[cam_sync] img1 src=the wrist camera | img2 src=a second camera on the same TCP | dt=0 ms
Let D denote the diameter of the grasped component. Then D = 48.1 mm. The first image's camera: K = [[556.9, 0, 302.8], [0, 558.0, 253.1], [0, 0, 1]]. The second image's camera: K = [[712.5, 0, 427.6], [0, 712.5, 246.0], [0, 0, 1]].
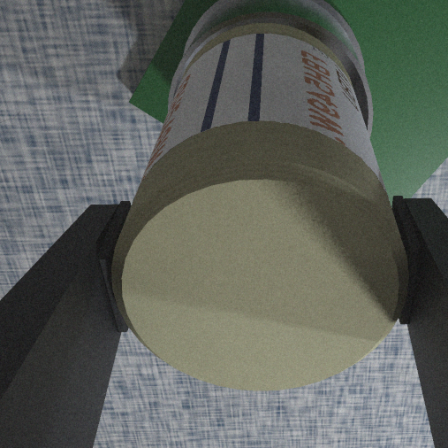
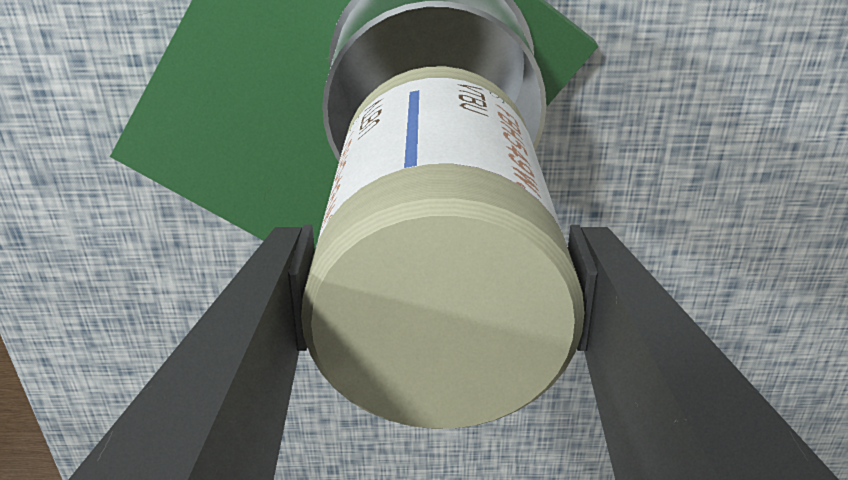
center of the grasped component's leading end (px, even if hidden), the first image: [267, 113]
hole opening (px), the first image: [271, 121]
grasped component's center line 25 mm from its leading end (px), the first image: [266, 155]
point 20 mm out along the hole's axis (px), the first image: [269, 147]
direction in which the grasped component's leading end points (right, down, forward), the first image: [-0.04, -0.59, 0.80]
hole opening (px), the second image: [434, 115]
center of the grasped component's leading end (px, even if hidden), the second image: [437, 155]
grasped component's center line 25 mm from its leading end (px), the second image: [438, 197]
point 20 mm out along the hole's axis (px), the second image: [436, 146]
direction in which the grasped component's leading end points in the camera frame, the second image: [0.00, -0.50, 0.87]
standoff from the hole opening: 12 mm
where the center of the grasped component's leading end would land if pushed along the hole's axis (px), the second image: [436, 137]
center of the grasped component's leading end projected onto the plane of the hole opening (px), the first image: [268, 100]

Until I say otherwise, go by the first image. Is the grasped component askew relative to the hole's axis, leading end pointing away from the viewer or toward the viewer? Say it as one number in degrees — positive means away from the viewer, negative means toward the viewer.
-3

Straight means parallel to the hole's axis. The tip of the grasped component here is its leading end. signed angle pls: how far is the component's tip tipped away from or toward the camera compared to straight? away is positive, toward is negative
-3°

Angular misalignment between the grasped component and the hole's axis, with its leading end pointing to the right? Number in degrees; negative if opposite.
-1

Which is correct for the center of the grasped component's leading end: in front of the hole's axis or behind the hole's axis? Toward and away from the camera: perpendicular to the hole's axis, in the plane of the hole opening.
in front
